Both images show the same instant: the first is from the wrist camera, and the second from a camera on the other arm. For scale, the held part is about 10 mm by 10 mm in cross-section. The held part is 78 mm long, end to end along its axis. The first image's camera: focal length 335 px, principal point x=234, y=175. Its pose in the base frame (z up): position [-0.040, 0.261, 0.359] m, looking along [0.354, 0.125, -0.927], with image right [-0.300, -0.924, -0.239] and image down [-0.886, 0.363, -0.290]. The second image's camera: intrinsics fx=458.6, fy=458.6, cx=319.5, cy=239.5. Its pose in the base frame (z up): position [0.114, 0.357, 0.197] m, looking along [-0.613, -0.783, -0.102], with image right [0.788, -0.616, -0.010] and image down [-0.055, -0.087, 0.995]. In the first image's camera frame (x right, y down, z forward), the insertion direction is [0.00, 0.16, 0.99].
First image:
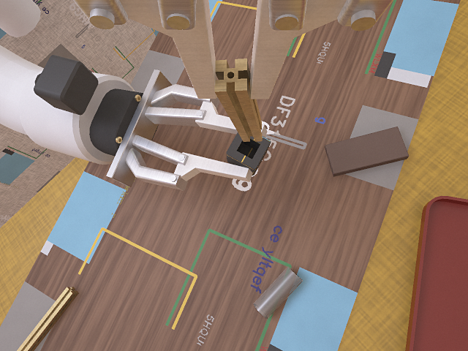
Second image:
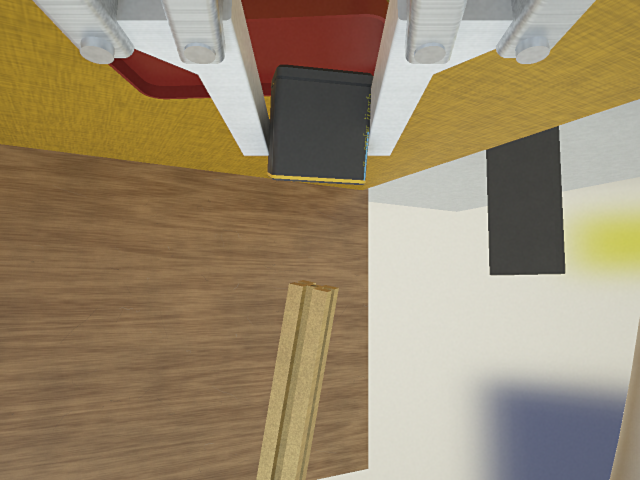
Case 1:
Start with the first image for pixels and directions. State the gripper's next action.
Tilt the held part's tail end 8° right and 3° up in the image, pivoting on its tip. Roll it 29° clockwise, as seen from its tail end. Move the held part 1 mm left and 2 mm down in the image. Then guide it straight in.
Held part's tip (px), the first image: x=252, y=132
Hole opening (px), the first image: x=248, y=147
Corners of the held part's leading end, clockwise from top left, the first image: x=243, y=123, x=261, y=122, x=262, y=141, x=243, y=141
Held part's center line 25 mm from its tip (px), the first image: x=248, y=120
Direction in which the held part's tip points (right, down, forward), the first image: [0.14, 0.10, 0.99]
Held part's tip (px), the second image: x=314, y=285
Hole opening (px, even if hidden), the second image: x=312, y=180
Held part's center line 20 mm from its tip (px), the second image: x=301, y=362
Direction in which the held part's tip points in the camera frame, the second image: [0.17, -0.98, -0.06]
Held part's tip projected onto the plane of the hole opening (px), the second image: x=321, y=180
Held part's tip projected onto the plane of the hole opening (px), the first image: x=250, y=144
